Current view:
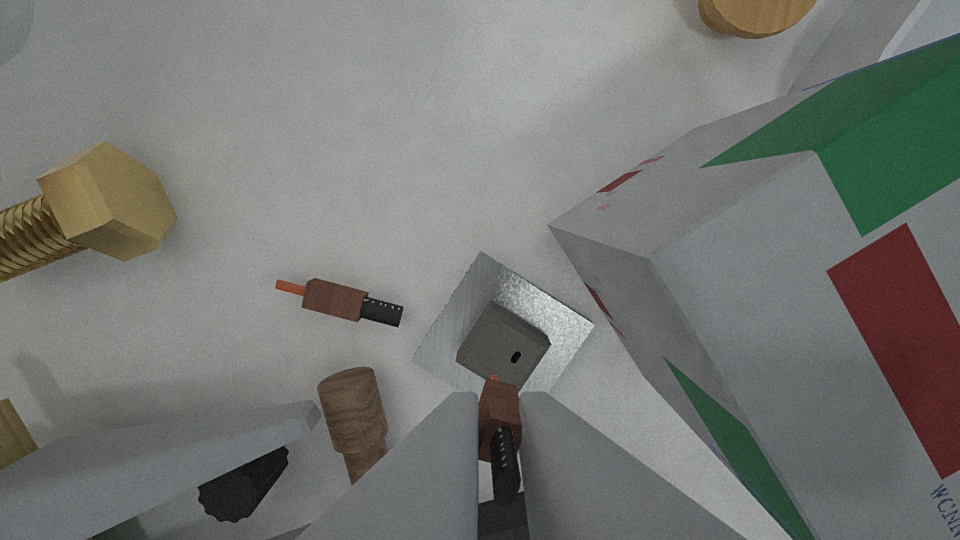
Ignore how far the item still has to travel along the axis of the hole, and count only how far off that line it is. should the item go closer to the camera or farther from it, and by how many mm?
farther from the camera, 3.3 mm

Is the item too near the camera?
Yes

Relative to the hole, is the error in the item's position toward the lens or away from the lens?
Toward the lens

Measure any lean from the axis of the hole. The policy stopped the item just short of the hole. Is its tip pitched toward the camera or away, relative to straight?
Its tip is pitched toward the camera.

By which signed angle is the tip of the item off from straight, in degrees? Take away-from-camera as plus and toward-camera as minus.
-2°

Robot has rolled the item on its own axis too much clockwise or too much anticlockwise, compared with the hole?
anticlockwise

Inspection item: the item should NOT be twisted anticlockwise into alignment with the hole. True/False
True

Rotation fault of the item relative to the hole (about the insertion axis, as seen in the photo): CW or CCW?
CCW

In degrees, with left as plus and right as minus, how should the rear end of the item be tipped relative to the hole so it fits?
+2°

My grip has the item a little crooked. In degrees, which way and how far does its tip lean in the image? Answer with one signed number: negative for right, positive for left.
2°

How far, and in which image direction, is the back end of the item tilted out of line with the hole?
2° to the right

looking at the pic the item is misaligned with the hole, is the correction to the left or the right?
to the right

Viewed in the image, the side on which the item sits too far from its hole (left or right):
Left

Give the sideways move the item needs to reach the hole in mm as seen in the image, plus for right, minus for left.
+7.4 mm

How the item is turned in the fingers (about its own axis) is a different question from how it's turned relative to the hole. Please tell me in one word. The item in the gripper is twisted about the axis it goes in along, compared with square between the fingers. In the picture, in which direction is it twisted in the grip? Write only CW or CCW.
CW

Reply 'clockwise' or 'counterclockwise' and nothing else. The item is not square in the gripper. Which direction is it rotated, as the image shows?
clockwise

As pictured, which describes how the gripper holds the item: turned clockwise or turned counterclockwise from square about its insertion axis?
It's held turned clockwise from square.
